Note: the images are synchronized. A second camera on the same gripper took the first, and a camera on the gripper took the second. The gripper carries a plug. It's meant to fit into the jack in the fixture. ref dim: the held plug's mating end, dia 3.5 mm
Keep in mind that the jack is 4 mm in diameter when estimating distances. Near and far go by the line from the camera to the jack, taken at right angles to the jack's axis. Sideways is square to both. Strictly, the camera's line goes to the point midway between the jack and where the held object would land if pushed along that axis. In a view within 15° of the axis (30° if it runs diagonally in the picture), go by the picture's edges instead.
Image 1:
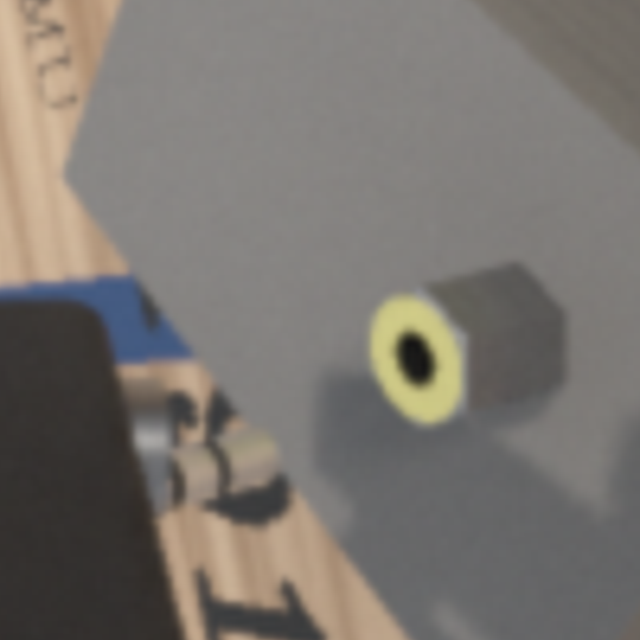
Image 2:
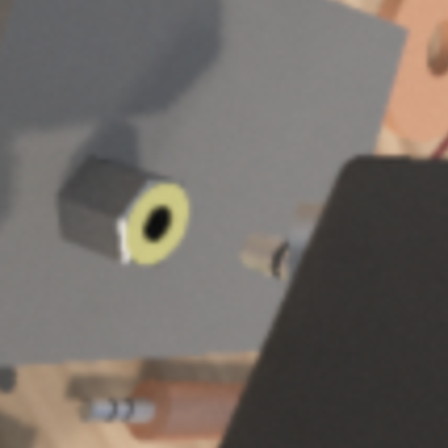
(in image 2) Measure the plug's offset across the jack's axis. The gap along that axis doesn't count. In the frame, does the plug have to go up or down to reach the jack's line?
It has to go down in the frame.
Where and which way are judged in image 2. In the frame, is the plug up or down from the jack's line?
It's up from the line in the frame.
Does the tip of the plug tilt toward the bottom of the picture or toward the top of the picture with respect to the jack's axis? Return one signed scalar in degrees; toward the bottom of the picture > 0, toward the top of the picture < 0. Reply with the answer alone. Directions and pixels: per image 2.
0
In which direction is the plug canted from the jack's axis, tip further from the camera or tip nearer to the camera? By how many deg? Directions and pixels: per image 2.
0°
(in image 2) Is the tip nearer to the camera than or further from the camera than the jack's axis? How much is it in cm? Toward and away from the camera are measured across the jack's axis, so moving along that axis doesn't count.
0.28 cm nearer
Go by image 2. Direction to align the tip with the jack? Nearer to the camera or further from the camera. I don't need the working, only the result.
Further
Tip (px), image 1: (266, 451)
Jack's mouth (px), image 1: (415, 359)
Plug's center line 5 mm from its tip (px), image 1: (203, 469)
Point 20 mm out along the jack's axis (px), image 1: (179, 425)
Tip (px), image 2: (250, 247)
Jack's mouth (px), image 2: (157, 223)
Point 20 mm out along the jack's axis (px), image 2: (308, 279)
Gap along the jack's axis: 1.43 cm
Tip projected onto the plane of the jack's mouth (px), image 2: (143, 208)
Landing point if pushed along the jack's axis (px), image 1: (432, 401)
